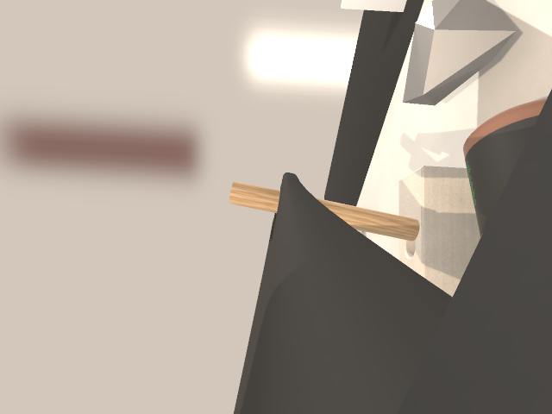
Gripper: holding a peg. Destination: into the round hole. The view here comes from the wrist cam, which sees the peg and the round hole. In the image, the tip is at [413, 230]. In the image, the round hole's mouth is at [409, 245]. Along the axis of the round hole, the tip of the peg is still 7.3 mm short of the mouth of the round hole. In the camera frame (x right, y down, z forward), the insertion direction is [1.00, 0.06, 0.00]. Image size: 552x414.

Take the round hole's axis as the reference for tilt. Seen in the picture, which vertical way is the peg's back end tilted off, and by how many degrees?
Up, 8°
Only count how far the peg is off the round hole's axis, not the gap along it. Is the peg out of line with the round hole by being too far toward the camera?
Yes
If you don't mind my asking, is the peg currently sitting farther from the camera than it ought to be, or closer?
closer
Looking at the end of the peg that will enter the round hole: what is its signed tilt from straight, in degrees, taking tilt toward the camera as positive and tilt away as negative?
-3°
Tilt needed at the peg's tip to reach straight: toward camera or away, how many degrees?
Toward, 3°
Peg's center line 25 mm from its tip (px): [351, 217]
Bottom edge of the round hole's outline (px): [409, 257]
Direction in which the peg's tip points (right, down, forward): [0.98, 0.20, 0.05]
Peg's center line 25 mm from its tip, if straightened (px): [349, 226]
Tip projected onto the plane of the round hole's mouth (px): [432, 231]
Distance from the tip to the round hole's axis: 22 mm
